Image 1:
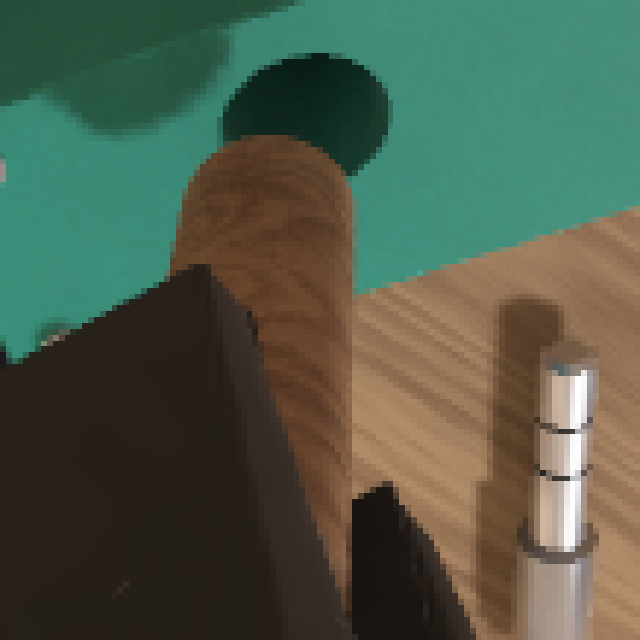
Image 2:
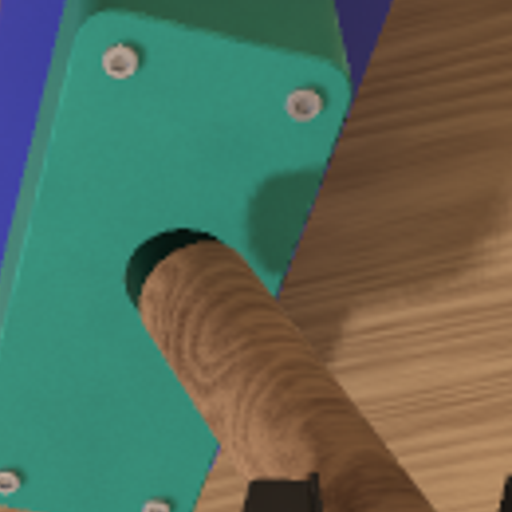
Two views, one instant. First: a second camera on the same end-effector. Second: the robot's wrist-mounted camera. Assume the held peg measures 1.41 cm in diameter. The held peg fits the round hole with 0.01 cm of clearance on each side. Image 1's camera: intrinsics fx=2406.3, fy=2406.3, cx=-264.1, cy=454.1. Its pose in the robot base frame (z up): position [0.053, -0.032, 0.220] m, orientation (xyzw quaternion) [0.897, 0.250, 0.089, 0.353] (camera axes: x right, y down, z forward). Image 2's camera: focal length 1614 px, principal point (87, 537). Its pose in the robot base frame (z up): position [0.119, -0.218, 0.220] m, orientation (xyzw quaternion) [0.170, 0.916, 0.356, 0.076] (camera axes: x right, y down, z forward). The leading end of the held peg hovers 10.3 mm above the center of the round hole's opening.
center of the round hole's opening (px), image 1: (304, 125)
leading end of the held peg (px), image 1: (267, 216)
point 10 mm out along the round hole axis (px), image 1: (323, 195)
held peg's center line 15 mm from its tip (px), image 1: (260, 285)
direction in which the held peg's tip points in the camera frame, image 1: [0.23, -0.44, 0.87]
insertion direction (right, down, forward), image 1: [0.02, -0.68, 0.74]
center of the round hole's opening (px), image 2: (182, 278)
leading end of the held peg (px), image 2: (195, 294)
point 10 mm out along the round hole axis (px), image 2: (184, 325)
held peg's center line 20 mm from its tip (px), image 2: (263, 391)
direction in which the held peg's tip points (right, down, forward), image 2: [-0.32, -0.64, 0.70]
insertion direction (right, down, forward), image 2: [0.02, -0.68, 0.74]
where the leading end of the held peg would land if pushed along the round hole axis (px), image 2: (192, 246)
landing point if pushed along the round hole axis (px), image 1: (250, 143)
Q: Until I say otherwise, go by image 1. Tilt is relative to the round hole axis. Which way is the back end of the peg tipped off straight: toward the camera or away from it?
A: The back end is tipped toward the camera.
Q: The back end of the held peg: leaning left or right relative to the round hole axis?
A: left
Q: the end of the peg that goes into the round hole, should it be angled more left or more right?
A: left
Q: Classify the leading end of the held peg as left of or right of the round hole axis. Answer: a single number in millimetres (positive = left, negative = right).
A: 5
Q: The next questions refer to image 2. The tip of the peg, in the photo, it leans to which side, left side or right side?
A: left
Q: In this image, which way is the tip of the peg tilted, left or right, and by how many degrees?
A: Left, 20 degrees
